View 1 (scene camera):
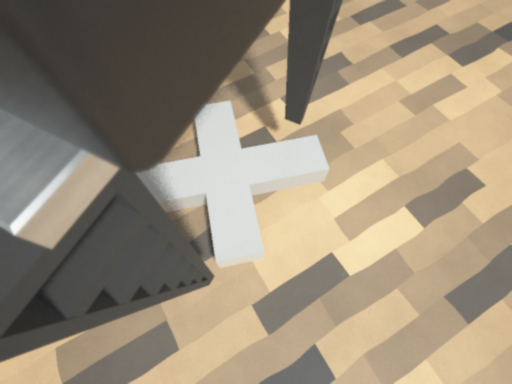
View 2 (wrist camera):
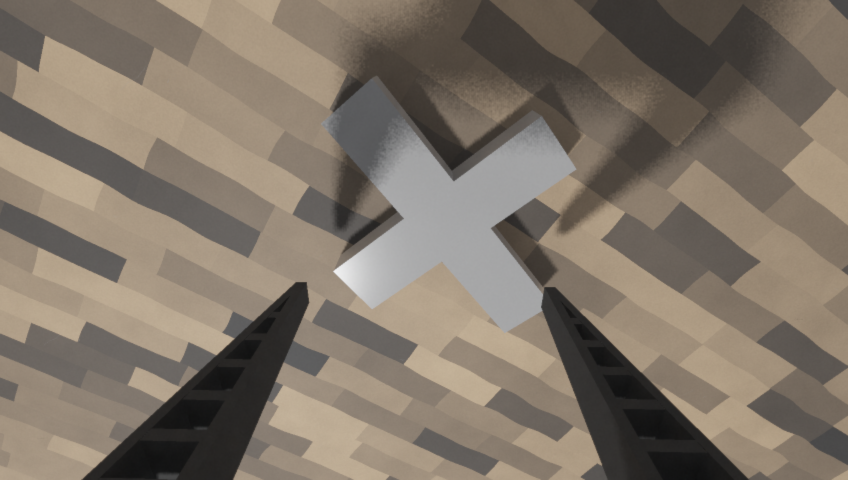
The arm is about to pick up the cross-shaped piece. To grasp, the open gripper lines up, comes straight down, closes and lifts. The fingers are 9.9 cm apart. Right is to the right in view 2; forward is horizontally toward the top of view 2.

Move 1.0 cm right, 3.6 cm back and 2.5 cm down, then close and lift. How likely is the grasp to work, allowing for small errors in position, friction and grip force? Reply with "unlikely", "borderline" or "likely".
unlikely

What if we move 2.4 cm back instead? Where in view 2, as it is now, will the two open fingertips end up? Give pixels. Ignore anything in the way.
(314, 337) and (536, 342)

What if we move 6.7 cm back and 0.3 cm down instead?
(325, 402) and (524, 406)

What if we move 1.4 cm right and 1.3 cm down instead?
(347, 277) and (567, 281)

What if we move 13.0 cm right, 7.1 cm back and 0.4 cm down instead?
(584, 410) and (782, 414)

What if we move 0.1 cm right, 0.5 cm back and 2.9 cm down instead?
(326, 268) and (528, 272)

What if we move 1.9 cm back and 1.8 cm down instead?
(323, 306) and (528, 310)

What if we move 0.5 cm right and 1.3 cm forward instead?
(316, 265) and (558, 270)
